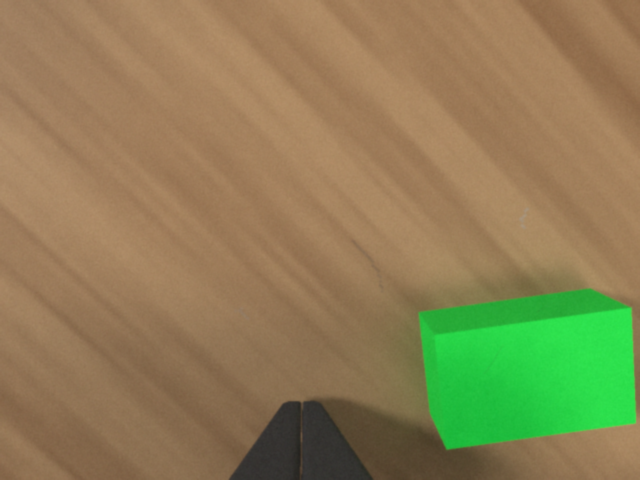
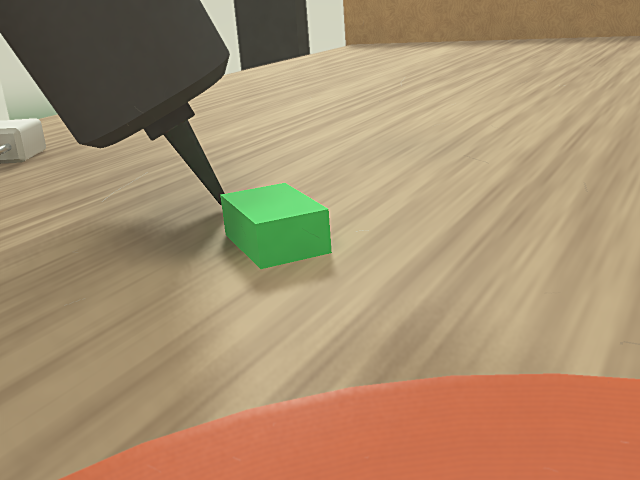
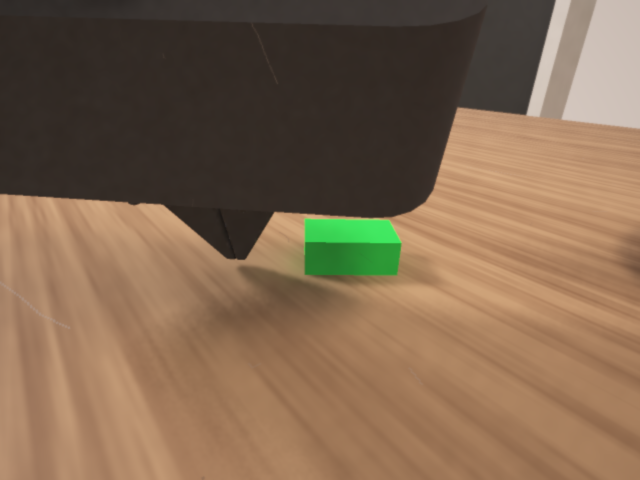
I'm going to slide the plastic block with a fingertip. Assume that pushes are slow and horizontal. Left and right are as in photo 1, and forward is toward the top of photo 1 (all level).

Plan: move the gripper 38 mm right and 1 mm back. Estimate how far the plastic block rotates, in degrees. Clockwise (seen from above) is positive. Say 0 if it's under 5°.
-26
